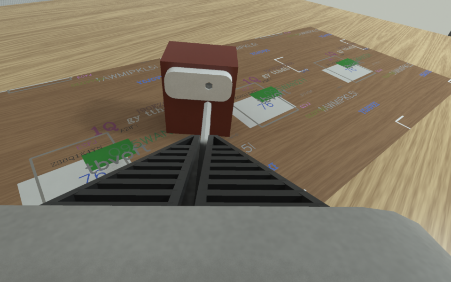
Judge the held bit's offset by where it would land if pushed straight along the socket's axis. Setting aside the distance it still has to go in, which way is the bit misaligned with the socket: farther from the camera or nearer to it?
Nearer
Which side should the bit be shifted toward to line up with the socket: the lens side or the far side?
the far side
